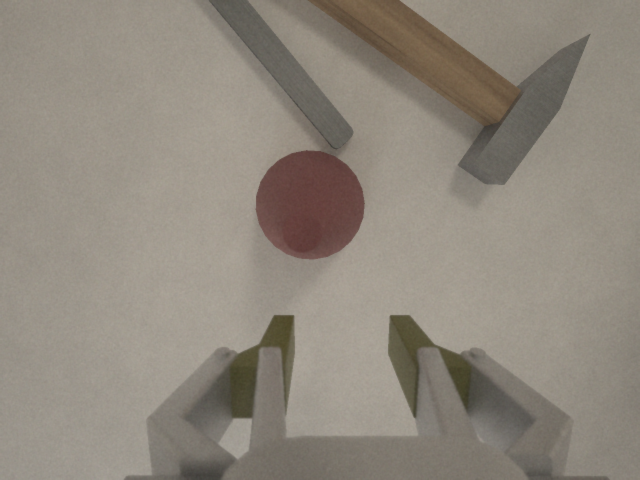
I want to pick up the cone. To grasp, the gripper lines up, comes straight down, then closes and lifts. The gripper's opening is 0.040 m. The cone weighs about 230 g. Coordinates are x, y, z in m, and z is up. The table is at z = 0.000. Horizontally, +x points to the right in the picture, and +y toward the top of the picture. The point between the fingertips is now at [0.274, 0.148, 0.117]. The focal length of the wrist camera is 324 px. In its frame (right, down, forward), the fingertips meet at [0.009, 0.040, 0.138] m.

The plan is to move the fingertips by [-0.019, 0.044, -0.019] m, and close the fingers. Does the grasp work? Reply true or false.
true

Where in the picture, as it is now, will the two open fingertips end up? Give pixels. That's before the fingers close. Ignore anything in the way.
[255, 225] and [342, 226]

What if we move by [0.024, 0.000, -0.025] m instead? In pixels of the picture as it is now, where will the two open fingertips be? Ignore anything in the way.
[346, 310] and [425, 310]

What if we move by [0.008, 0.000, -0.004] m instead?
[313, 330] and [404, 330]

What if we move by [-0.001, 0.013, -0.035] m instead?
[298, 280] and [374, 280]

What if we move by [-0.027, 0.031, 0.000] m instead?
[226, 265] and [324, 265]
